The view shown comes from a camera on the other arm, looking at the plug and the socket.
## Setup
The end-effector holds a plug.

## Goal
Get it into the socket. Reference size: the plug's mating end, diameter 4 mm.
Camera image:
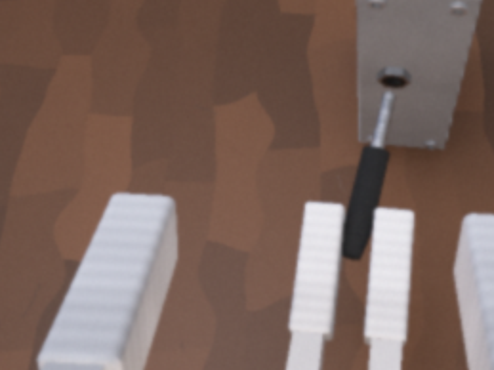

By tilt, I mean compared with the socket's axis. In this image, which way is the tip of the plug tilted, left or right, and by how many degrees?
Right, 7.7 degrees

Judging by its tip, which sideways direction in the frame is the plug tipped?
Right

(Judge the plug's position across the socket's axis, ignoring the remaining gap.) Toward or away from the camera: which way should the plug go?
Away from the camera

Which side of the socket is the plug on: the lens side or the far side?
the lens side
